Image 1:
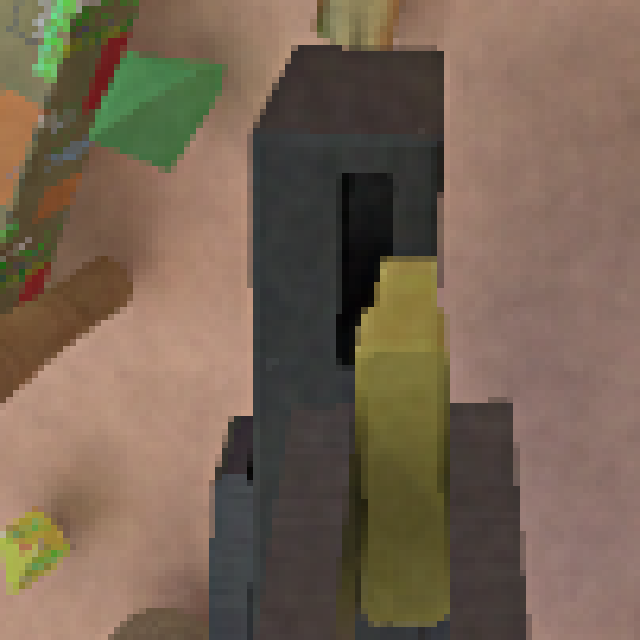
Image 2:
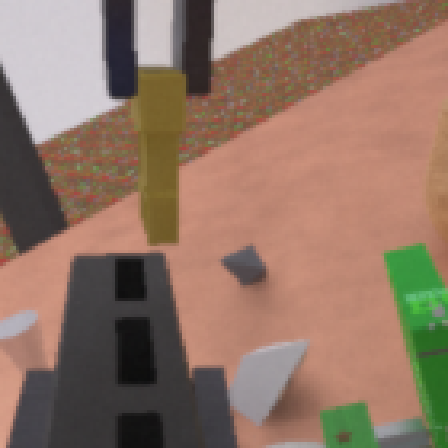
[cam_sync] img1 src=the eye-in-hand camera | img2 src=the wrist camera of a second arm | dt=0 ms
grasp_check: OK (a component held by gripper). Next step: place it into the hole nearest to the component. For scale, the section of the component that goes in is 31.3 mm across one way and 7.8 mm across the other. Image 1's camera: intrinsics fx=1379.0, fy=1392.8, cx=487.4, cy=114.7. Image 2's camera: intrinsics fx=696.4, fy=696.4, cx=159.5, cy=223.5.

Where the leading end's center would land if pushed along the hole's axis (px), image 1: [413, 310]
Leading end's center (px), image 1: [411, 352]
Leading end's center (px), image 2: [158, 229]
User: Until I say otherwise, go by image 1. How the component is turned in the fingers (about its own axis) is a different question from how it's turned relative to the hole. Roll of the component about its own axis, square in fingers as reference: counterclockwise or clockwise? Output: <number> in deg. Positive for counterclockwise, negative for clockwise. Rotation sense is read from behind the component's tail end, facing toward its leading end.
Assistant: 0
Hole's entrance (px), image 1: [365, 272]
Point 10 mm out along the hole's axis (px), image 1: [361, 297]
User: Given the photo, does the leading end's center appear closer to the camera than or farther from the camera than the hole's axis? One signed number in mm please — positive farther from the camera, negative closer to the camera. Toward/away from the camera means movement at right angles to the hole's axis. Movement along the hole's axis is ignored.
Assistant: 5.3
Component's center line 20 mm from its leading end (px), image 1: [408, 410]
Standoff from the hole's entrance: 15.8 mm
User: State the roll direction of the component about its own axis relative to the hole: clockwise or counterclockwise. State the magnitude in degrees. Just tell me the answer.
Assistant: 3 degrees counterclockwise
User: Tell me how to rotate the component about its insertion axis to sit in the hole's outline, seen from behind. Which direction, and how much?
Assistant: Clockwise, 3 degrees
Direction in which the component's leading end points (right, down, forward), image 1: [-0.03, -0.21, 0.98]
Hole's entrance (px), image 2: [130, 277]
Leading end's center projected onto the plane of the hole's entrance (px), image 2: [158, 284]
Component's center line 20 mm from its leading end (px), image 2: [156, 155]
